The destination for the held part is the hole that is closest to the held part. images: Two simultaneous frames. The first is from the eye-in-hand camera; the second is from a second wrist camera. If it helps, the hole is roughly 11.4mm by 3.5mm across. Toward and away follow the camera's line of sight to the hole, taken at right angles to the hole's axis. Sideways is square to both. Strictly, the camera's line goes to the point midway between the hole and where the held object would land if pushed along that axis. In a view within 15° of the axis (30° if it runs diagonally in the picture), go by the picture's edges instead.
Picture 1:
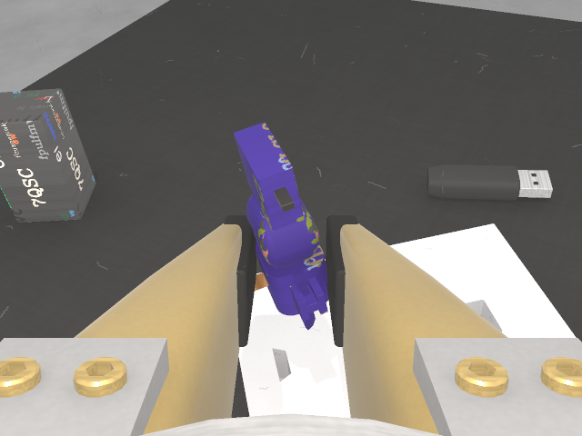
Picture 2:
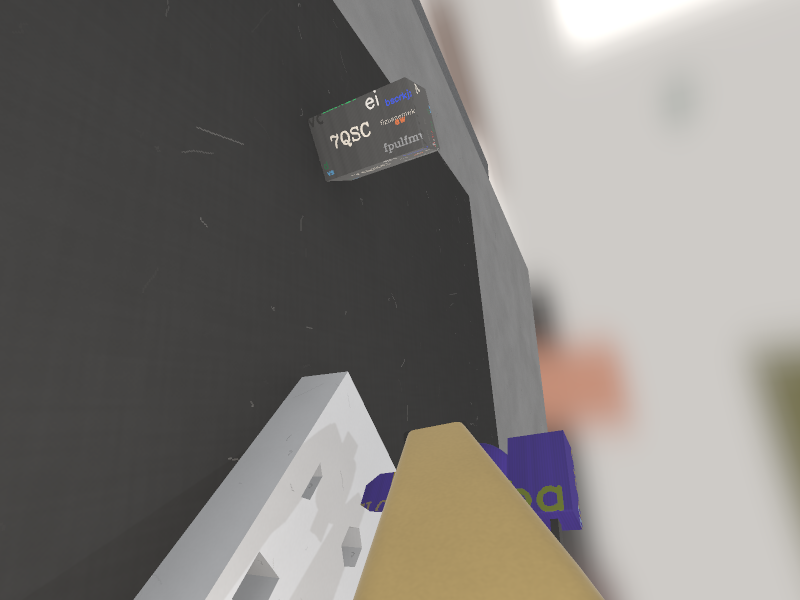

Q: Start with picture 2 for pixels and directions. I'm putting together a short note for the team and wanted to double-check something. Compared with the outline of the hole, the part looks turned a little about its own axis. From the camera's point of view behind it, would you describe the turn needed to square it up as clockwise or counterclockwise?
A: Clockwise
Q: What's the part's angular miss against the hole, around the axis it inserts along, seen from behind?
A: 6 degrees counterclockwise
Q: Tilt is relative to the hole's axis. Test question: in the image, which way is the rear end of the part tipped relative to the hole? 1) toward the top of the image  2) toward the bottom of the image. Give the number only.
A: 1
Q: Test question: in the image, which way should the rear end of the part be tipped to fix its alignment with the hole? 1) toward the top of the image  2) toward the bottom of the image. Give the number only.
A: 2
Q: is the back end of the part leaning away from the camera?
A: no
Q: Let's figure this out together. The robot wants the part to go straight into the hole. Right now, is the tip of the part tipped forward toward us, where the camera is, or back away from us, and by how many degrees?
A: Back away from us, 3 degrees.
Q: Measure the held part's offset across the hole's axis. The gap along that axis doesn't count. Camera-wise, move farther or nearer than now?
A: Nearer
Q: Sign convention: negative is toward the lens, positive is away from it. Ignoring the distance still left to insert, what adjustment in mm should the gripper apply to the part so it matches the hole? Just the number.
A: -8.5
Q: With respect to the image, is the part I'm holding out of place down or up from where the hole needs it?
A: down
